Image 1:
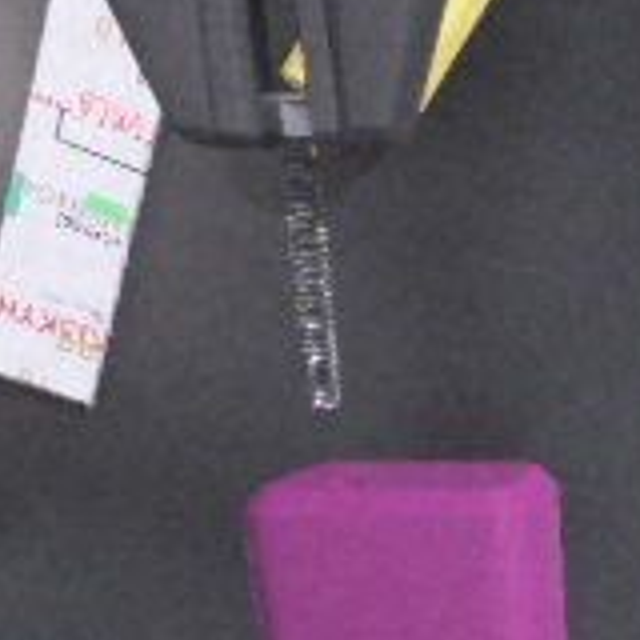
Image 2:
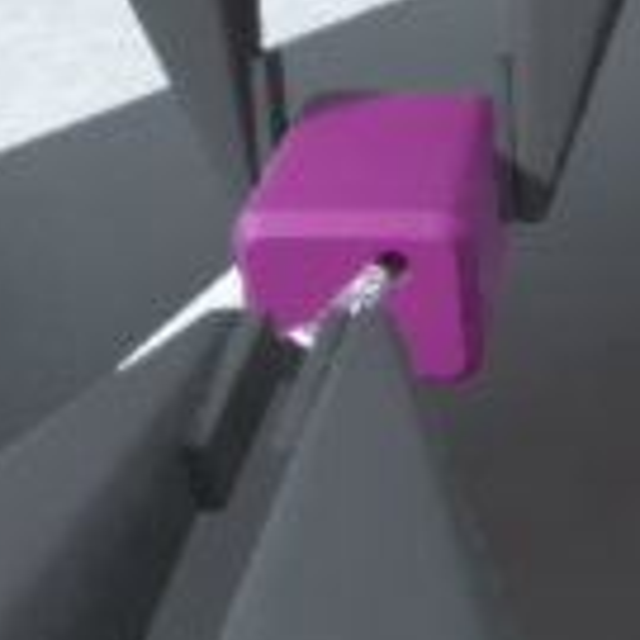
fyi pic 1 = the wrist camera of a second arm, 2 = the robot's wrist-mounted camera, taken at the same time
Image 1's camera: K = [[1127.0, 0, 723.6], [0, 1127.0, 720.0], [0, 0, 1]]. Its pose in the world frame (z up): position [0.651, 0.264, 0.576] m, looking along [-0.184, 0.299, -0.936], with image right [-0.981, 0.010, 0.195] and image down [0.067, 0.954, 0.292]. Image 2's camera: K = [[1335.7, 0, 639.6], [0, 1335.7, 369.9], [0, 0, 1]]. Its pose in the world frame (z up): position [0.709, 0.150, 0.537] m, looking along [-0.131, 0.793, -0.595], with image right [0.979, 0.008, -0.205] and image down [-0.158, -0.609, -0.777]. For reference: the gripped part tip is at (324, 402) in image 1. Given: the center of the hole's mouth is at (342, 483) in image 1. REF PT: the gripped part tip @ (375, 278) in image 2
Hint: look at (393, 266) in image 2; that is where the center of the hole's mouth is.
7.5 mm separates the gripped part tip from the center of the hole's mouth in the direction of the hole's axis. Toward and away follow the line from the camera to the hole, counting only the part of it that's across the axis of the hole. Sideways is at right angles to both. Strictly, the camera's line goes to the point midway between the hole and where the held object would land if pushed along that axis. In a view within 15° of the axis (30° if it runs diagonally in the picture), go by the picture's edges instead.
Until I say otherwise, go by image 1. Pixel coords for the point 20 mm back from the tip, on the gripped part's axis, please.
(299, 155)

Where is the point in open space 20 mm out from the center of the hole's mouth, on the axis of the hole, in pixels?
(316, 253)

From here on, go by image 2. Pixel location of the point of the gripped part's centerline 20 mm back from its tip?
(311, 344)

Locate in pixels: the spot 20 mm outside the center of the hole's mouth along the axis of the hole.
(358, 368)

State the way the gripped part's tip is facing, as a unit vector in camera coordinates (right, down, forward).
[0.11, -0.36, 0.92]

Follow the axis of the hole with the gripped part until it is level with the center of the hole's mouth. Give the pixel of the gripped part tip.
(388, 243)

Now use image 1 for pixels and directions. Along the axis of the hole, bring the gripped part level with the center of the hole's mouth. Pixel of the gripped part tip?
(334, 488)

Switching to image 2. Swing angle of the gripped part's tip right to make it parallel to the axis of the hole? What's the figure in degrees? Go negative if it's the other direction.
-10

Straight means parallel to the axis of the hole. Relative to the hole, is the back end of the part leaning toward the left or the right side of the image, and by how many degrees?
Toward the left side, 10 degrees

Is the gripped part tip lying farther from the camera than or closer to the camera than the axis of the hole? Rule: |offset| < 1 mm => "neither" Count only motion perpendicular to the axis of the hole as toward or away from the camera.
Closer

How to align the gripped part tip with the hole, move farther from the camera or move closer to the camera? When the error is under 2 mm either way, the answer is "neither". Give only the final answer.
Farther

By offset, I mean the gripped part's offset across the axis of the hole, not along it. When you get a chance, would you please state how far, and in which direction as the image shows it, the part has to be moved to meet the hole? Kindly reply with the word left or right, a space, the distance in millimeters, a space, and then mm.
right 1.3 mm

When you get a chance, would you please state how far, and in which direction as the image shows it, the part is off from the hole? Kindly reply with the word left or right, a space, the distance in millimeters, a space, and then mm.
left 1.3 mm

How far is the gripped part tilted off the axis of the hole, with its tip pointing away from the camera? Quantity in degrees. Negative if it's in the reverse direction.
10

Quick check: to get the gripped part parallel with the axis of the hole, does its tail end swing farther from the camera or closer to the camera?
Farther
